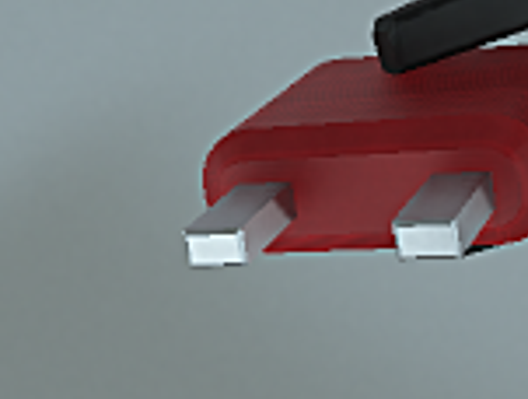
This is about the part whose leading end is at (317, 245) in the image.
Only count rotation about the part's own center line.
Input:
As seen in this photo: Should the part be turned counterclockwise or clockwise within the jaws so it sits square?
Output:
Counterclockwise

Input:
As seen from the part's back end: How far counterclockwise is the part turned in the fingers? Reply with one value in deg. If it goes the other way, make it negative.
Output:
+9

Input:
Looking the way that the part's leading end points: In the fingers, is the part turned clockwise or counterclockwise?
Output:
Counterclockwise

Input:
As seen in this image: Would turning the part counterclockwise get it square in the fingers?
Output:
Yes
